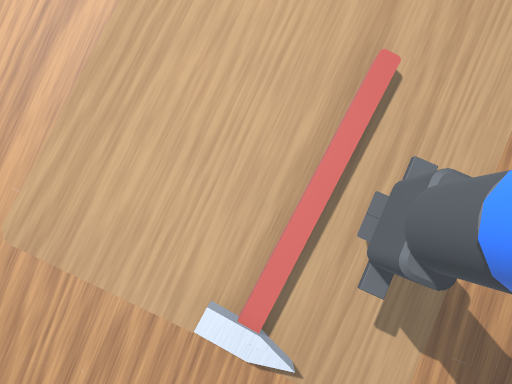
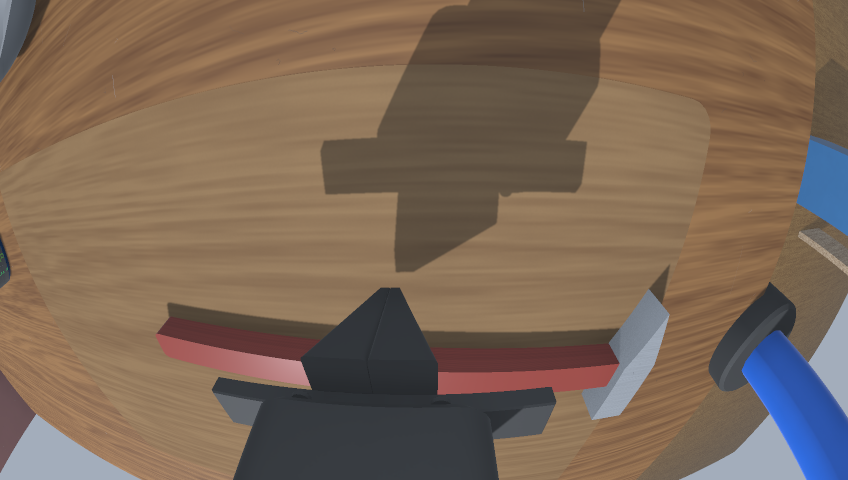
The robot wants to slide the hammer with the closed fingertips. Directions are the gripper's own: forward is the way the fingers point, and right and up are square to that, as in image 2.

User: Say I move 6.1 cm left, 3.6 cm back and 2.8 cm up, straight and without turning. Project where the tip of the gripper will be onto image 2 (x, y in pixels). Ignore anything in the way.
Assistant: (182, 287)

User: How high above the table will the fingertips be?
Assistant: 4.8 cm

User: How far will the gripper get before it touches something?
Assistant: All the way
